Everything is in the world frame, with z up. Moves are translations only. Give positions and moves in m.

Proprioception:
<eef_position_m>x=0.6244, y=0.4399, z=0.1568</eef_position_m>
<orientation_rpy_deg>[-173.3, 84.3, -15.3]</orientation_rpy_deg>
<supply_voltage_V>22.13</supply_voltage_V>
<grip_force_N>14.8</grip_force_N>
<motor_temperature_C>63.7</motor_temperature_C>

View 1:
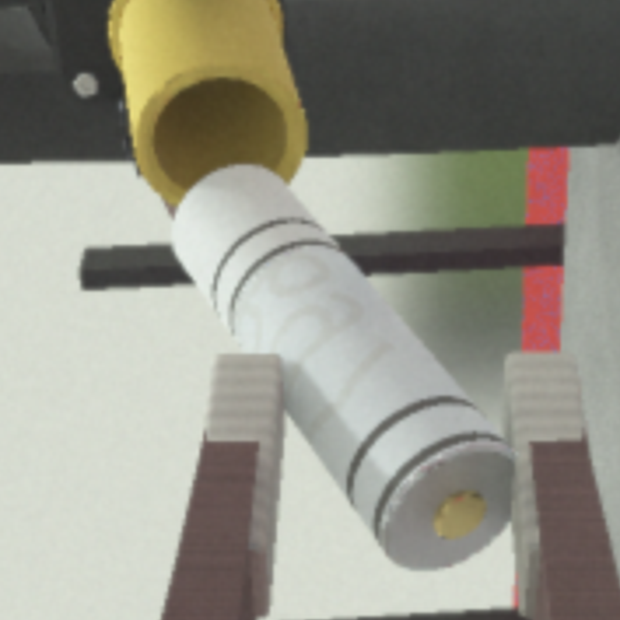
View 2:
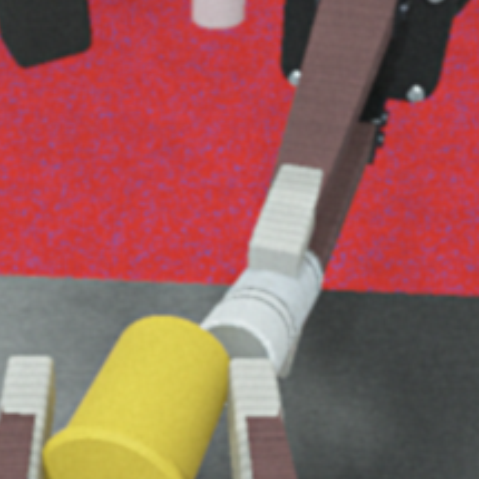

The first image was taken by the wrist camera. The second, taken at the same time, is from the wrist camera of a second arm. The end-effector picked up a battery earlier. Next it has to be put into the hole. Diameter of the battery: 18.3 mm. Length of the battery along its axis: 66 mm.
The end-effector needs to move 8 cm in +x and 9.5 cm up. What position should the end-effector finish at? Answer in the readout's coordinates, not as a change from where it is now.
x=0.7044, y=0.4399, z=0.2518
